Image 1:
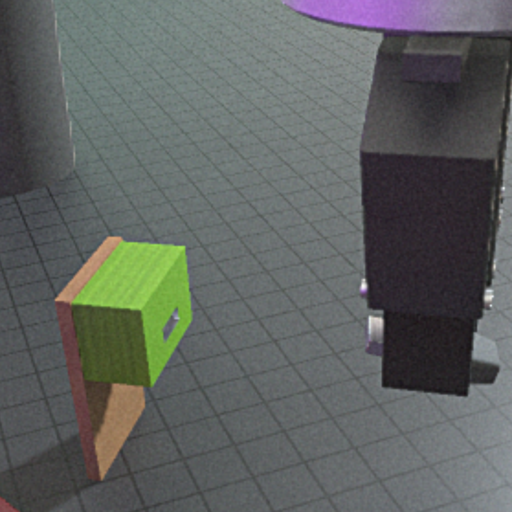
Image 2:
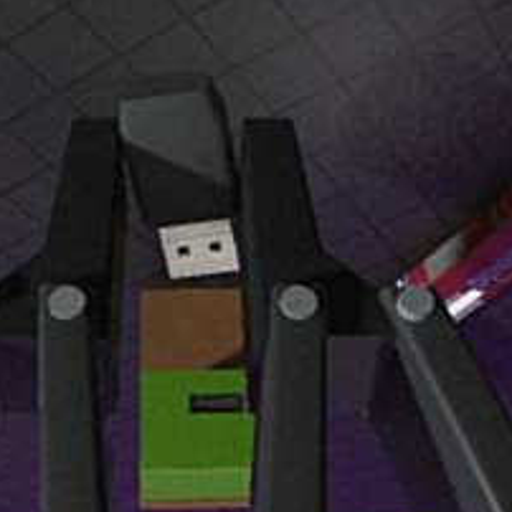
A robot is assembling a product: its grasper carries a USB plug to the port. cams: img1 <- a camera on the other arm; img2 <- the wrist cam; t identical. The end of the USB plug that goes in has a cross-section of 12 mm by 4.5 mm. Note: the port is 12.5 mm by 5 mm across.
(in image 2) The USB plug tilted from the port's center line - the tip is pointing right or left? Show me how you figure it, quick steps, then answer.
Tip at (205, 266)
30 mm back along its center line: (171, 114)
If it were straight, that would be at (209, 145)
The difference has a component of 41.8 px left
At about 6.79 px/mm, that's 41.8 / 6.79 = 6.2 mm
Its tail end leans asin(6.2 / 30) = 12° that way, so its tip points right
=> Right

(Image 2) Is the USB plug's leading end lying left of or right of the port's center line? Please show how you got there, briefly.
Tip at (205, 266), port at (216, 403)
Gap along the axis ≈ 54.0 mm
Pushed straight in, it lands at (199, 406)
Its miss has a component of 17.2 px left
Scale that way ≈ 4.49 px/mm
Offset = 17.2 / 4.49 = 3.8 mm
=> Left

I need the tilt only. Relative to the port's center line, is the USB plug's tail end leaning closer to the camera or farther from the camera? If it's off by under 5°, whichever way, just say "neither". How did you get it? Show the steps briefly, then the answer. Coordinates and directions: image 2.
Tip at (205, 266)
30 mm back along its center line: (171, 114)
If it were straight, that would be at (209, 145)
The difference has a component of 36.0 px farther from the camera
At about 4.85 px/mm, that's 36.0 / 4.85 = 7.4 mm
Its tail end leans asin(7.4 / 30) = 14° that way, so its tip points closer to the camera
=> Farther

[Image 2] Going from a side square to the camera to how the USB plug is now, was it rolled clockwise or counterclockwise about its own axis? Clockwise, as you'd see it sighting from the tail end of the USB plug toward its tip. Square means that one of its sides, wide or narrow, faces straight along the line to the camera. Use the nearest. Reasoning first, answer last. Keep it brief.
Across its tip, its midline runs from (170, 270) to (239, 261)
Square to the camera, that would run from (170, 273) to (239, 258)
So it's rolled about 8° clockwise
=> Clockwise
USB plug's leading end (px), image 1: (366, 334)
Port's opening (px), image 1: (170, 324)
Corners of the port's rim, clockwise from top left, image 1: (177, 305), (178, 320), (164, 344), (162, 328)
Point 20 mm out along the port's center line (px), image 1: (240, 331)
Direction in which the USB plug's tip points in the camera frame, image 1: [-0.97, -0.22, -0.06]
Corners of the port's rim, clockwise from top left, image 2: (188, 394), (243, 392), (244, 412), (188, 413)
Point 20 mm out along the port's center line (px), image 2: (220, 360)
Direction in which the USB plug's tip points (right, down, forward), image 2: [0.19, 0.80, 0.57]
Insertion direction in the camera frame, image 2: [0.00, 0.63, 0.77]
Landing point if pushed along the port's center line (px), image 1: (175, 315)

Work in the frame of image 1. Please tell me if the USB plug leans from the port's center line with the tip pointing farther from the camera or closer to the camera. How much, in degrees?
Closer, 17°

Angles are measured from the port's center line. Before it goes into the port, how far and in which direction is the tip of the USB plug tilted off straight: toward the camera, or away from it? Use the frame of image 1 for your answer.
17° toward the camera
